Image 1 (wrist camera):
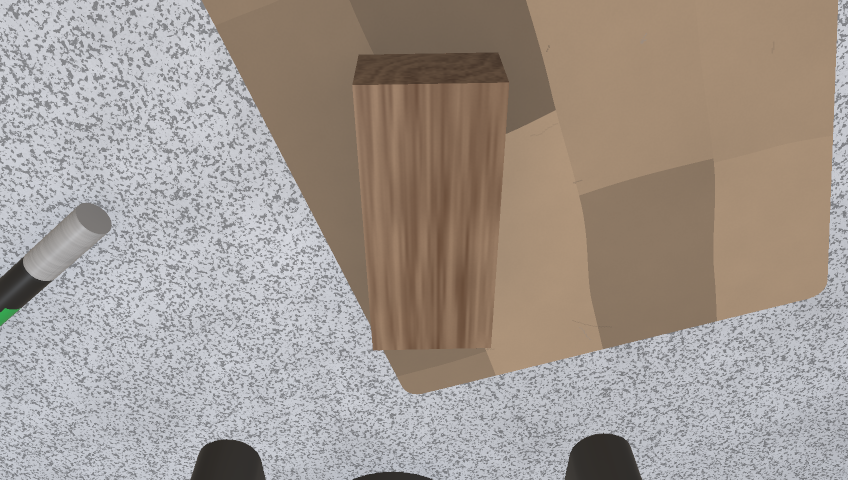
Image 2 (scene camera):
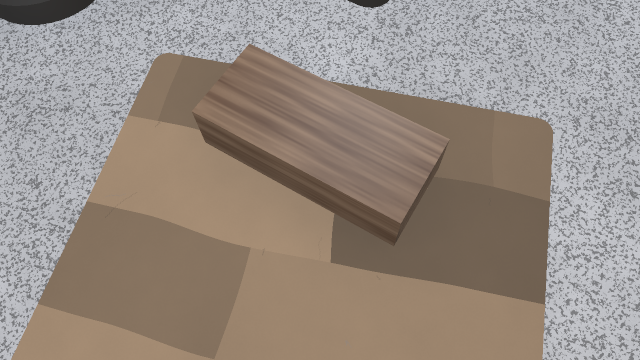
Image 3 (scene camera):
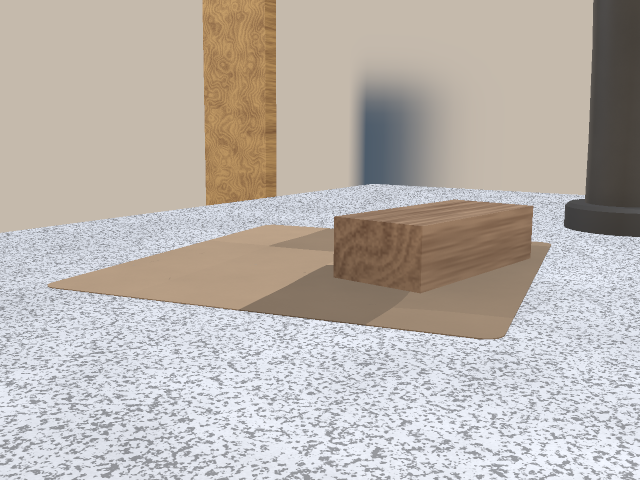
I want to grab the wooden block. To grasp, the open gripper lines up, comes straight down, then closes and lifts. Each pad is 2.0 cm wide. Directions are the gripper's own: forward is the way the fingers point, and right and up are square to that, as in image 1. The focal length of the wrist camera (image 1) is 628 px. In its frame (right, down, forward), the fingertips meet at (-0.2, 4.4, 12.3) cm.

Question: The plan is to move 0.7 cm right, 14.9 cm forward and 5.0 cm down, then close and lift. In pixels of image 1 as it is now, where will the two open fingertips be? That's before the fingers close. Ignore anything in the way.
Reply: (361, 244) and (496, 242)

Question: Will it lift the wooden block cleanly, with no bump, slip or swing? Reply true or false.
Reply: true
